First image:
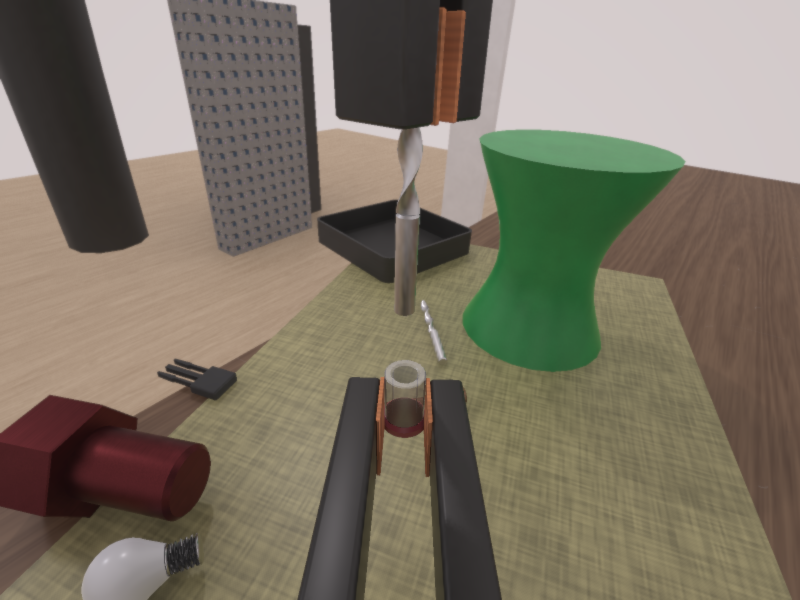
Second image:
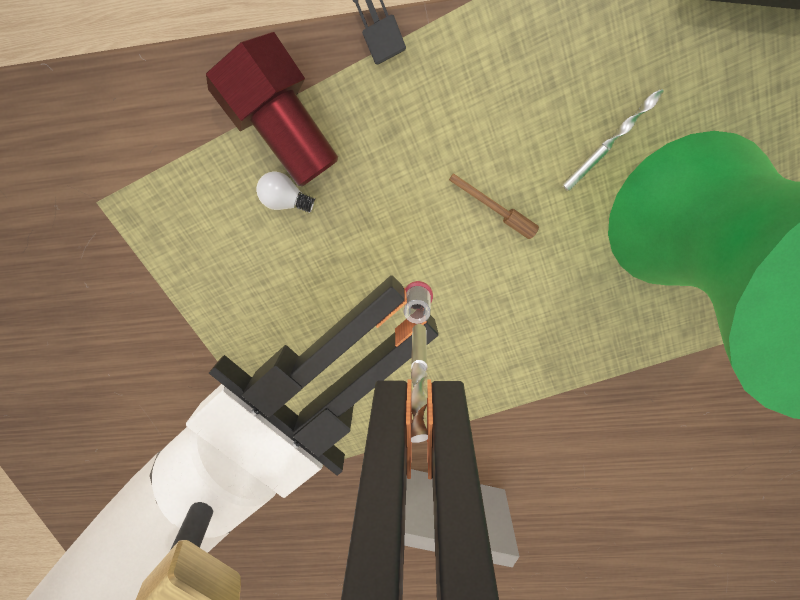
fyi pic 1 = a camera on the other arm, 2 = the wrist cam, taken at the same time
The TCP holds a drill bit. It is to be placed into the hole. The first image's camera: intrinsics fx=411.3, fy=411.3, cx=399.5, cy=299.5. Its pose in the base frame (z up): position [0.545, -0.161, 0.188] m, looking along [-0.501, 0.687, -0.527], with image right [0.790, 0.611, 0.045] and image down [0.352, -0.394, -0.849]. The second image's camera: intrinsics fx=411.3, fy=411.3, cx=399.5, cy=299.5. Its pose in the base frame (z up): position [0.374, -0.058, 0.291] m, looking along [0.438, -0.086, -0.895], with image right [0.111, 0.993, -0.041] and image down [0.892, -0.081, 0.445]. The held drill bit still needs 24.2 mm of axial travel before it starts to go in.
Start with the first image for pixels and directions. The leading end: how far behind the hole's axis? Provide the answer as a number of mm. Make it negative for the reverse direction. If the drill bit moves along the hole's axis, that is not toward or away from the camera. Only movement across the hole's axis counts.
3.1
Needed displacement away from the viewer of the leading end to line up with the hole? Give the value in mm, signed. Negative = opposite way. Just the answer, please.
-3.1
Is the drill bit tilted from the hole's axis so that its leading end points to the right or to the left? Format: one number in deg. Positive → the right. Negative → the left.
-1
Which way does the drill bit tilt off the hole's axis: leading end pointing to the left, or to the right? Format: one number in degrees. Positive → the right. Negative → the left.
-1
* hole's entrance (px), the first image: [405, 372]
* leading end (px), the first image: [404, 311]
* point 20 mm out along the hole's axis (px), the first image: [406, 327]
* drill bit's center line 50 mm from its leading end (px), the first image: [409, 156]
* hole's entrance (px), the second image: [417, 312]
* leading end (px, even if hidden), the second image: [419, 329]
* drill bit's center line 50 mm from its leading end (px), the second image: [419, 391]
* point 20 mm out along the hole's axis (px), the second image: [415, 329]
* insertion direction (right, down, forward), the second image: [0.07, -0.42, 0.90]
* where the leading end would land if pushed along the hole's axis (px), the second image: [420, 308]
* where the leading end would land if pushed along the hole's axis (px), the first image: [403, 367]
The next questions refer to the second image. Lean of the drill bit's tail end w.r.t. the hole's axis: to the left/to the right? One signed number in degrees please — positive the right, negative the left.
1
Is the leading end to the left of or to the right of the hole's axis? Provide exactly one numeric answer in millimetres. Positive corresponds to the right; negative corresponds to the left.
1.7
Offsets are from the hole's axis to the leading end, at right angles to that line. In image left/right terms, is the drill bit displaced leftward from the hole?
No
